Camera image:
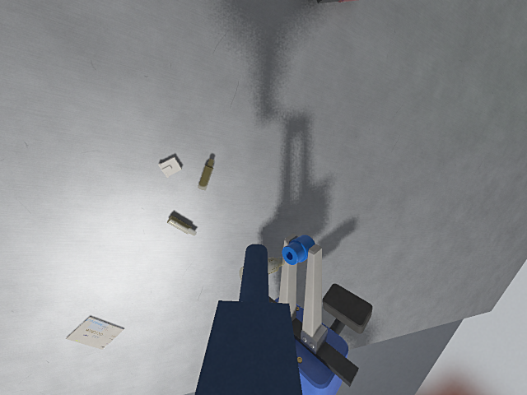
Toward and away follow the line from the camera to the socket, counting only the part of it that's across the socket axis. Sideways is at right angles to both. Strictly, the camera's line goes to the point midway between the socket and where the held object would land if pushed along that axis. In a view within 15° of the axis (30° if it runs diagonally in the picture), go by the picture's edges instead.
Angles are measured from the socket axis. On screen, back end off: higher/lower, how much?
Higher, 7°
